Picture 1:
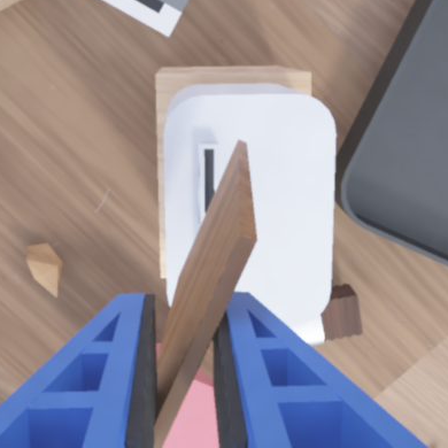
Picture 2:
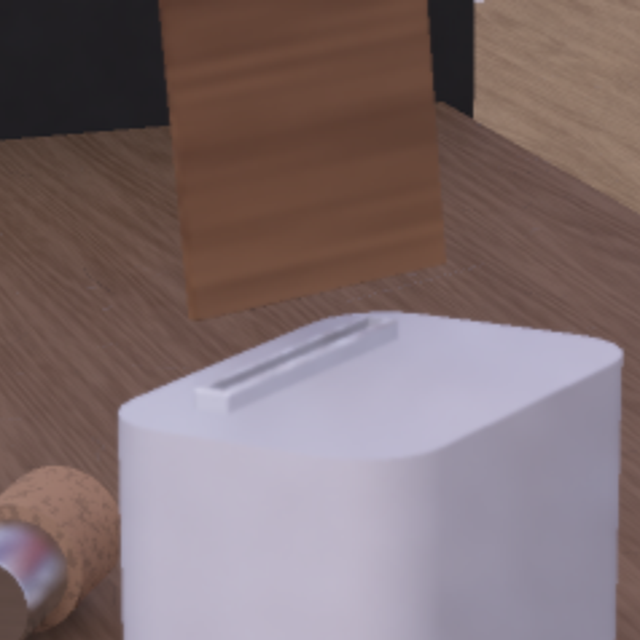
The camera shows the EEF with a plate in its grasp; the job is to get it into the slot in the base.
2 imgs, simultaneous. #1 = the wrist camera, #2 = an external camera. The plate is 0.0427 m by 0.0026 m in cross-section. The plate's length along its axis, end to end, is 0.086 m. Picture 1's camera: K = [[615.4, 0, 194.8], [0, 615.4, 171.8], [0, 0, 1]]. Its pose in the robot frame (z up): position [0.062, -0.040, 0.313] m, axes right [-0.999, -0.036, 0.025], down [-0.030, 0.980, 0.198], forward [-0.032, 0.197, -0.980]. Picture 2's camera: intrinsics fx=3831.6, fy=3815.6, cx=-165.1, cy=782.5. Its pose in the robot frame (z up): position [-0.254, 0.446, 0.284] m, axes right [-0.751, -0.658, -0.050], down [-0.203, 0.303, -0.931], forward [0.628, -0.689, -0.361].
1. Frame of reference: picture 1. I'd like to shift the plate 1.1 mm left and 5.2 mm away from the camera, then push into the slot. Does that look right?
Not yet. Swing the plate's rear end 5° right, pivoting on its tip. Twist it 23° counterclockwise, as seen from its rear end. Then make that move, and guide it straight in.

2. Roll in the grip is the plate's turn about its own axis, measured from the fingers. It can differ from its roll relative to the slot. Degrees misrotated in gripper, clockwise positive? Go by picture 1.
+23°

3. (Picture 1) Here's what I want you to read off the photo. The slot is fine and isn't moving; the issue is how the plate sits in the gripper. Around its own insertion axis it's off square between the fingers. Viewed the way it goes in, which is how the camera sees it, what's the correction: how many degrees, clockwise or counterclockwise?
23 degrees counterclockwise

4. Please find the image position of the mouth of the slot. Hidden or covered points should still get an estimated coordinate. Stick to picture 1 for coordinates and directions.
(209, 221)

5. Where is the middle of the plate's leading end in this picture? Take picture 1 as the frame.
(211, 211)

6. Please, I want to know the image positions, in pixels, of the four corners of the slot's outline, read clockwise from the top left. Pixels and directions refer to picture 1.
(204, 148), (214, 148), (215, 291), (205, 291)

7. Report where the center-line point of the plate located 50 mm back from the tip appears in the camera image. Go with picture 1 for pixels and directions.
(201, 276)

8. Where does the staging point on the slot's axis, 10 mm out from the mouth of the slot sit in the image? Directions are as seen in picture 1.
(211, 232)

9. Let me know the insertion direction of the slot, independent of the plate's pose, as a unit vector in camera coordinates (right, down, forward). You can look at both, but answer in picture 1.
[-0.03, -0.20, 0.98]

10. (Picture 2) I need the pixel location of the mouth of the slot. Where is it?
(298, 352)

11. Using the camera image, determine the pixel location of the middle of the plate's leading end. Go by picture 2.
(319, 291)

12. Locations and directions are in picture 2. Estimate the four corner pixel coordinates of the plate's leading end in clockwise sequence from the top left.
(188, 319), (435, 262), (446, 264), (198, 322)

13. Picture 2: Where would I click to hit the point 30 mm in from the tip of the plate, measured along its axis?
(301, 81)

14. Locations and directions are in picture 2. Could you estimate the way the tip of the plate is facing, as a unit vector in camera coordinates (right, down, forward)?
[0.12, 0.94, 0.30]

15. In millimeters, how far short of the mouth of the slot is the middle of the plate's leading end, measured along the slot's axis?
7.7 mm

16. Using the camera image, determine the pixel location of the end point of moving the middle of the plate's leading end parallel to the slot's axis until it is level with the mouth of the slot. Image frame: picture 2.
(319, 344)

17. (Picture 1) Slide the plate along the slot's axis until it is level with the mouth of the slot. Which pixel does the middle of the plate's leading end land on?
(210, 204)
